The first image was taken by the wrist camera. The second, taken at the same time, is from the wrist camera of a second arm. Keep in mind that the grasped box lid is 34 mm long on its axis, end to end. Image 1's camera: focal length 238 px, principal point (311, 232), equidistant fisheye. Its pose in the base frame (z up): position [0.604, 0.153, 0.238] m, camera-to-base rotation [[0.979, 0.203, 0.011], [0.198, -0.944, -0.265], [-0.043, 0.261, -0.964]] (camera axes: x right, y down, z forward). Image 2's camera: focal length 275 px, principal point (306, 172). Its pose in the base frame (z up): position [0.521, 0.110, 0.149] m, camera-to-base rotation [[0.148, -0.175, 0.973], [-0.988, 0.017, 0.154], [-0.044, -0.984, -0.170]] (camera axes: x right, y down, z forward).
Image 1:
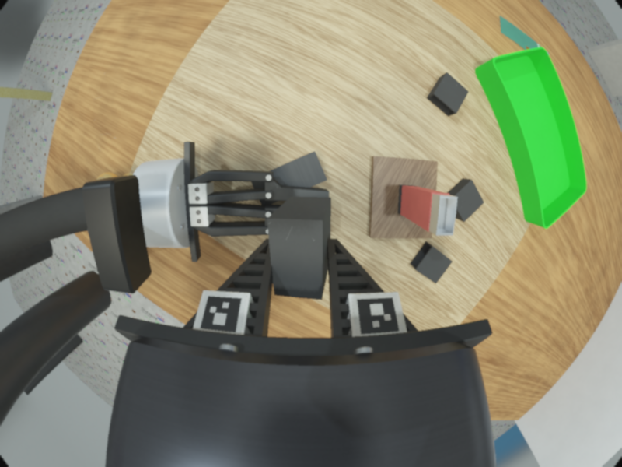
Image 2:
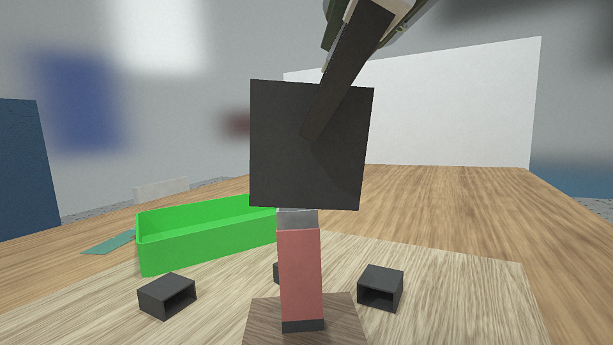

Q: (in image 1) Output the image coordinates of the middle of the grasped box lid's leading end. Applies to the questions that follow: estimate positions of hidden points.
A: (311, 228)
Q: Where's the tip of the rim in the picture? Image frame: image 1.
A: (447, 216)
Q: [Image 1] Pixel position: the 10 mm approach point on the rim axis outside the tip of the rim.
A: (454, 219)
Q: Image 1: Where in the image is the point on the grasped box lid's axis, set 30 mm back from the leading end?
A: (298, 256)
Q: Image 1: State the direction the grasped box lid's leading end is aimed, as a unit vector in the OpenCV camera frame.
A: [0.16, -0.36, 0.92]
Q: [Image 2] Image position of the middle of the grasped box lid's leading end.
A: (303, 197)
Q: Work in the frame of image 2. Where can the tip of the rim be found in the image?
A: (296, 207)
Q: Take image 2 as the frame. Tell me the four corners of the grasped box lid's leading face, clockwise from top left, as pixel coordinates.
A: (257, 185), (346, 189), (358, 211), (249, 206)
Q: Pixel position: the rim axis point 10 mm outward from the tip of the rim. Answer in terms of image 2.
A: (296, 193)
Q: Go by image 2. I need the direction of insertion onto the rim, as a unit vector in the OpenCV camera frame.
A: [0.04, 0.98, 0.17]
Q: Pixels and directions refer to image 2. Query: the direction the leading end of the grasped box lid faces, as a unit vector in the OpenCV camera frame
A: [-0.07, 0.96, 0.28]
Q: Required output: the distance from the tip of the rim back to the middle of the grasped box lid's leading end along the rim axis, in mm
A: 30.7 mm
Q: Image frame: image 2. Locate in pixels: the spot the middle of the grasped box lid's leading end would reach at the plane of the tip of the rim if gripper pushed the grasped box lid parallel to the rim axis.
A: (307, 285)
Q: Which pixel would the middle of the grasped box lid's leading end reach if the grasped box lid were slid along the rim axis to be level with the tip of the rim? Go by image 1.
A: (313, 216)
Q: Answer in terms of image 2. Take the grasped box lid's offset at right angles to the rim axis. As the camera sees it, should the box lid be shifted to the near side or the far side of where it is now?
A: the far side
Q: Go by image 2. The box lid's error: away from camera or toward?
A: Toward the camera.
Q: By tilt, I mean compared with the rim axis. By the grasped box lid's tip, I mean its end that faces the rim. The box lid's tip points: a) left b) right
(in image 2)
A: a
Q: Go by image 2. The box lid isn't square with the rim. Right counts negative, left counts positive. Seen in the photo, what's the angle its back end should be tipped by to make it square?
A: 6°
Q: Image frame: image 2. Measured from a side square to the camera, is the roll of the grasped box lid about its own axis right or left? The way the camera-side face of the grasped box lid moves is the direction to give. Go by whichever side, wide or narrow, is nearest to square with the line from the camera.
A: Right
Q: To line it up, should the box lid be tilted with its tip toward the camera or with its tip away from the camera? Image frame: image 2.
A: Tilt it 7° with its tip toward the camera.
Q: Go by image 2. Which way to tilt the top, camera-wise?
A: Away from the camera.
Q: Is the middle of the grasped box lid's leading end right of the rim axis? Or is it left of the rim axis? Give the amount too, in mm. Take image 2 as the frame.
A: Right, 3.0 mm
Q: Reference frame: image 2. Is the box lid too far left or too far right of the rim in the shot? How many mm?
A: Right, 3.0 mm
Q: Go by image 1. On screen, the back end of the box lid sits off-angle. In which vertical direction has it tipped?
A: Down
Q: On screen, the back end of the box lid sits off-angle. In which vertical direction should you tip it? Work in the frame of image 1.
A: Up
